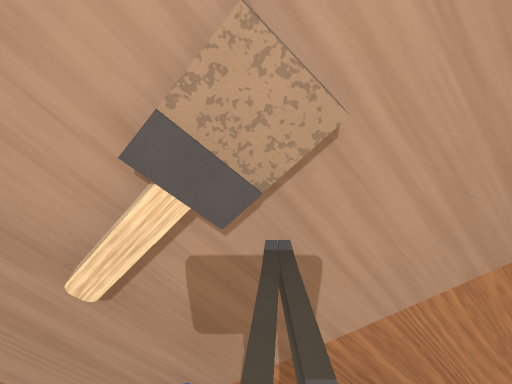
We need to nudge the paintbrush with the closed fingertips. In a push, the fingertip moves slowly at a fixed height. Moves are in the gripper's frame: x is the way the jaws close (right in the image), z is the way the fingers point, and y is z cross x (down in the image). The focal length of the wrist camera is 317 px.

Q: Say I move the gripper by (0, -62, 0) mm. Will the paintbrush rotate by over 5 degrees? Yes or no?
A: Yes

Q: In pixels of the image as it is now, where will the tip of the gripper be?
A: (283, 127)

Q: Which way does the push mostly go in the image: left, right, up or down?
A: up

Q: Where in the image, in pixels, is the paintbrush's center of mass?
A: (187, 177)

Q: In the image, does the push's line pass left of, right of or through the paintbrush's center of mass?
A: Right of it

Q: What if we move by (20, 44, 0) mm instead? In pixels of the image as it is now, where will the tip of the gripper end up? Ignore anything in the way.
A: (310, 309)

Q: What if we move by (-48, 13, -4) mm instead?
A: (178, 274)

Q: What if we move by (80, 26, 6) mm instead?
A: (422, 278)

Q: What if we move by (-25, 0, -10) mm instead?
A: (223, 264)

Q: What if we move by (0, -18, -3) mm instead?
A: (279, 224)
